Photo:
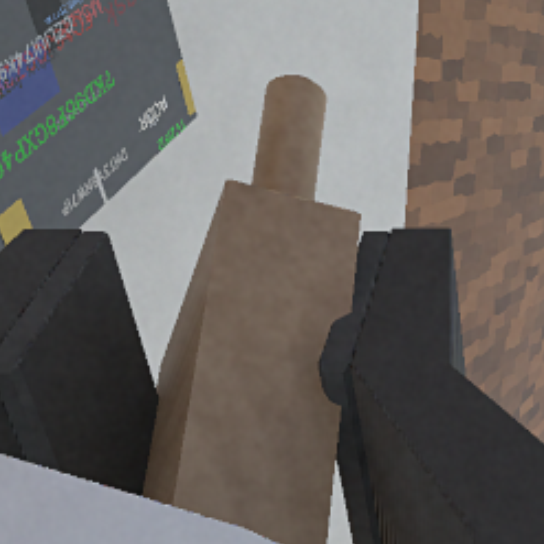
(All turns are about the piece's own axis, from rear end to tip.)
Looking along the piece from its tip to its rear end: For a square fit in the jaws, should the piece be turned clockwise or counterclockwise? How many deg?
27 degrees clockwise
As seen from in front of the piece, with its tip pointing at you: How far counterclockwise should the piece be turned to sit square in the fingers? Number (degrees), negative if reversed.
-27
